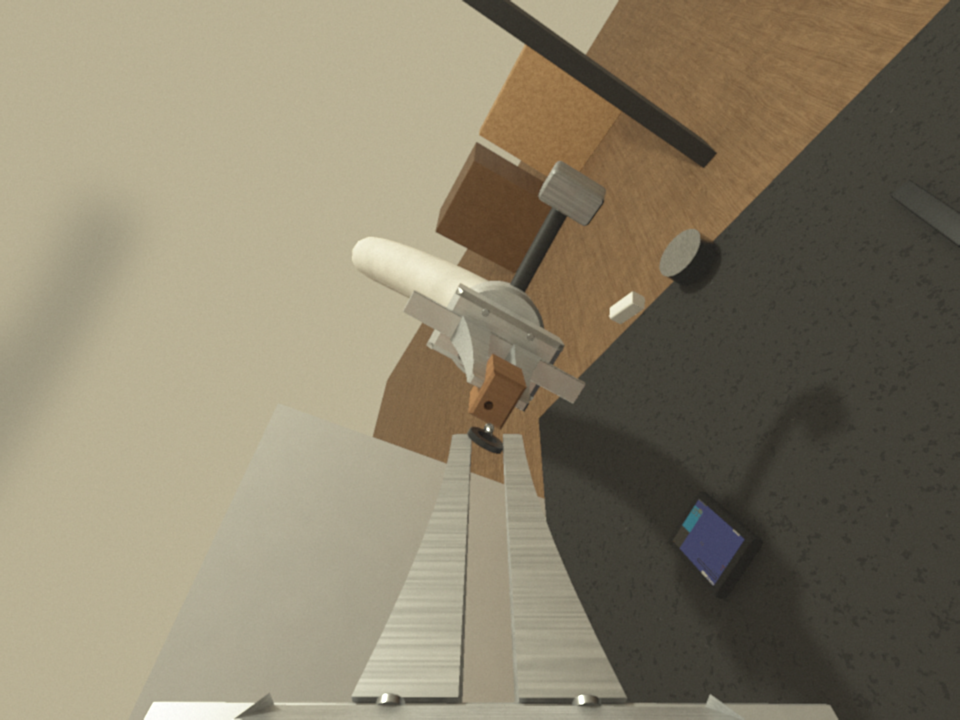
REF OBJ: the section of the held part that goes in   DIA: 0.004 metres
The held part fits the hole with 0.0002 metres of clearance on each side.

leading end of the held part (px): (489,427)
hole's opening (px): (488,405)
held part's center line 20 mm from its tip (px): (485,442)
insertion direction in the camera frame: [0.01, -0.25, 0.97]
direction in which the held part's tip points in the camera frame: [0.09, -0.12, 0.99]
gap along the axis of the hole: 28.4 mm
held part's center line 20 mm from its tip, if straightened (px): (489,449)
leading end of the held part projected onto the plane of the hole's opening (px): (488,403)
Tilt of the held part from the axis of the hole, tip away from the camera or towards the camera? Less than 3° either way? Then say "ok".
away
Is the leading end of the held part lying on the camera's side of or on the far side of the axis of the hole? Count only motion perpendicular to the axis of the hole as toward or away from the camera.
camera's side
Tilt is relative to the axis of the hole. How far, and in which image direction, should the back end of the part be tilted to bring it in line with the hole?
4° to the right
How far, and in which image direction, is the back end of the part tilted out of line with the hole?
4° to the left
